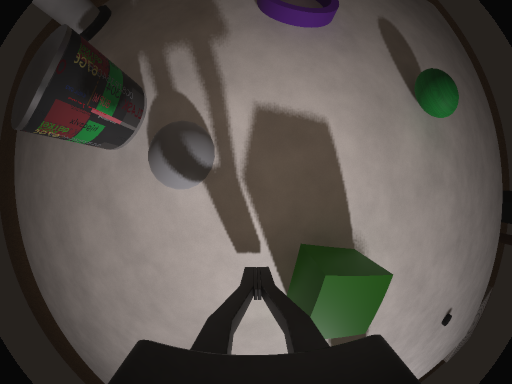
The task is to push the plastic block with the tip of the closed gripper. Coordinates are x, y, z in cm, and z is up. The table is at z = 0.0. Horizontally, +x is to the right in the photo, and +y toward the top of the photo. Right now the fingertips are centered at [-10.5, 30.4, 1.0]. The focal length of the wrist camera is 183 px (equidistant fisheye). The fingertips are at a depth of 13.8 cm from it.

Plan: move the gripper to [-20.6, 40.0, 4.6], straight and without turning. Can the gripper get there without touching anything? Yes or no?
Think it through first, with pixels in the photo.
Path of the gripper's tip: [256, 272] to [112, 148]
Height above the table: 1.0 cm to 4.6 cm
Nothing is in the way.
Answer: Yes

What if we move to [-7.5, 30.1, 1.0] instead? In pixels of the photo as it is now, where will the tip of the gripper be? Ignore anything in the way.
[293, 274]
